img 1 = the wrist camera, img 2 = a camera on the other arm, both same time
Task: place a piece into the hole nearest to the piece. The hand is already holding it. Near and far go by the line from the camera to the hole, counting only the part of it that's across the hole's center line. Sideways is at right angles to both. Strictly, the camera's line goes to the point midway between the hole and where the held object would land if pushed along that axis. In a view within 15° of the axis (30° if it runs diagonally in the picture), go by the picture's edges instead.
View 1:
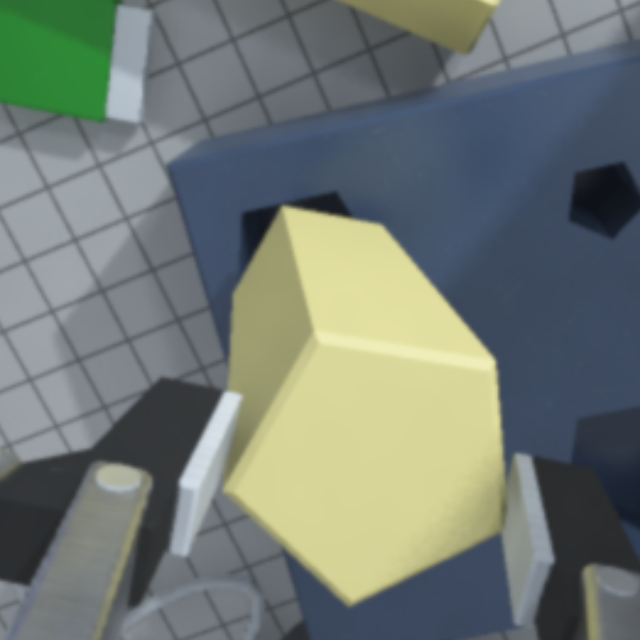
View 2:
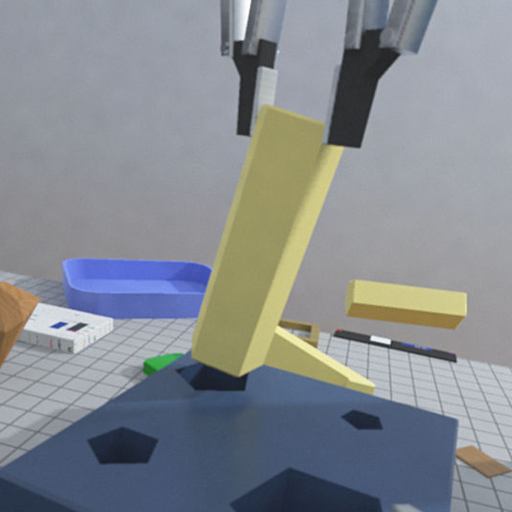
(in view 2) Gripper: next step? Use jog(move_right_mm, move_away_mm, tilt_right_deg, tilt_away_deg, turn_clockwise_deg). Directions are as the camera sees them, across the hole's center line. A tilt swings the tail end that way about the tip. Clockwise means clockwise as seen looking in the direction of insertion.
jog(-3.3, 3.1, -11, 3, -26)
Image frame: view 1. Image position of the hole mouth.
(305, 265)
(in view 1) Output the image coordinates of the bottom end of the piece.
(318, 281)
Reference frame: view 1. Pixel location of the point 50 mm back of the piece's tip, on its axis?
(337, 336)
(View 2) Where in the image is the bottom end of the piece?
(223, 357)
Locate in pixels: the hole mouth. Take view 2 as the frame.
(214, 376)
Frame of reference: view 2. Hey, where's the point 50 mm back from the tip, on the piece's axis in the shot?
(254, 264)
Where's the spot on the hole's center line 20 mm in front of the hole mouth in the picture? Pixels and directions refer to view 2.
(218, 340)
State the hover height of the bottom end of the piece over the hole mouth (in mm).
12.5 mm
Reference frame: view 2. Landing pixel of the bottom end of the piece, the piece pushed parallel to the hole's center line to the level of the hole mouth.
(220, 379)
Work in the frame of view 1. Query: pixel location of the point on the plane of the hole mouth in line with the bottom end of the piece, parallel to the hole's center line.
(323, 267)
